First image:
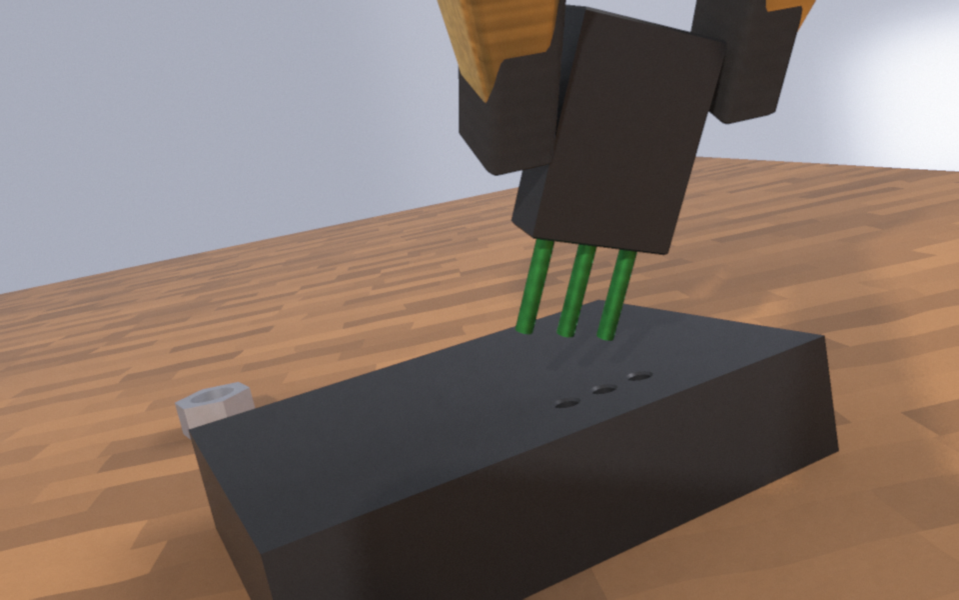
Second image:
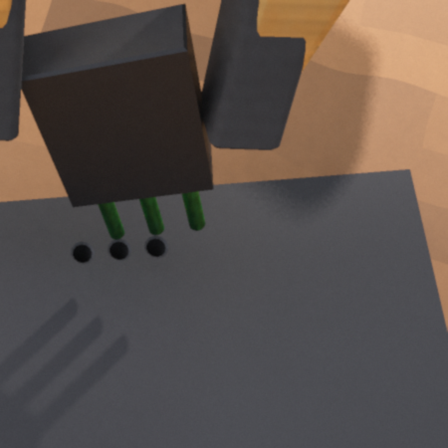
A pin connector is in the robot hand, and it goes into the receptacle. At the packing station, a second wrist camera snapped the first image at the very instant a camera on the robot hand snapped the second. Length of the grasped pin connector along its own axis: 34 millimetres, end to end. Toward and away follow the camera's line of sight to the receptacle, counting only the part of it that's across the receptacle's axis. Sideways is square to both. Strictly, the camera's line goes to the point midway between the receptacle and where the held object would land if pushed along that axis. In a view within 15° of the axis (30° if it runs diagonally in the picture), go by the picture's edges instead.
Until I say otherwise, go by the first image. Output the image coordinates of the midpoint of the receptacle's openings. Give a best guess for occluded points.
(603,389)

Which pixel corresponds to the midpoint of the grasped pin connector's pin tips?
(565,334)

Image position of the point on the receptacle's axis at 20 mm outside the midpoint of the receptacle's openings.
(572,217)

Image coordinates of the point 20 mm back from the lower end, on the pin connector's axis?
(610,157)

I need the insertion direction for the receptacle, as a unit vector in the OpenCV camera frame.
[0.20, 0.96, 0.19]

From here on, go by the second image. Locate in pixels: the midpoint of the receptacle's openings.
(119,250)

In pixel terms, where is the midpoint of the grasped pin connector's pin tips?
(156,228)

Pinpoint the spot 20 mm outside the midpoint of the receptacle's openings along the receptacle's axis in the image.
(146,194)

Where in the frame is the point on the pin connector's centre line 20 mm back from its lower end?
(126,130)

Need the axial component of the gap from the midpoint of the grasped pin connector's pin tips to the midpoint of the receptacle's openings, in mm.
8

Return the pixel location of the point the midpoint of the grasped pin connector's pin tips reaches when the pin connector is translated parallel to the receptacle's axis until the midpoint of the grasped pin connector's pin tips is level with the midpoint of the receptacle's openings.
(145,247)

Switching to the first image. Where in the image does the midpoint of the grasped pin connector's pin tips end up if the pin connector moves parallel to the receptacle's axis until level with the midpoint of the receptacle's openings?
(577,398)

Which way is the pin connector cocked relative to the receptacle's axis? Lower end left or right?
left

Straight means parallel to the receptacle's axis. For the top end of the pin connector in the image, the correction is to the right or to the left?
left

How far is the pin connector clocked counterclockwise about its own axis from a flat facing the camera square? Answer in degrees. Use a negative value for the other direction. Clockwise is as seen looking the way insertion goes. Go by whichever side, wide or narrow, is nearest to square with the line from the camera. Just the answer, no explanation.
29

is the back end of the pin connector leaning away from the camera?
no

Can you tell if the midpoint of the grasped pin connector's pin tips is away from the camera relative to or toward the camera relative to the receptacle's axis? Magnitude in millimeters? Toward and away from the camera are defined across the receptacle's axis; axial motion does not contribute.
2 mm toward

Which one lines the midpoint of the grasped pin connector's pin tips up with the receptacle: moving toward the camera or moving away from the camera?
away

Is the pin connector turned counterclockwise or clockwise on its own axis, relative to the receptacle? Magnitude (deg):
7 degrees clockwise

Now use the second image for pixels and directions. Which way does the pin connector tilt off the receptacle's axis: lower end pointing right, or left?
right

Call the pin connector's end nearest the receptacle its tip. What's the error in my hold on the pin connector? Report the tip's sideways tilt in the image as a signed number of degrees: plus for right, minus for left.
24°

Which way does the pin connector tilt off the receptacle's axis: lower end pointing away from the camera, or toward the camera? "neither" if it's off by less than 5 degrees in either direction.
neither

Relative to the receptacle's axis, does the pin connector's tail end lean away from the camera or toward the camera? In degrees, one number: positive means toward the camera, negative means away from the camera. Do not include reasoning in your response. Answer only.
-3
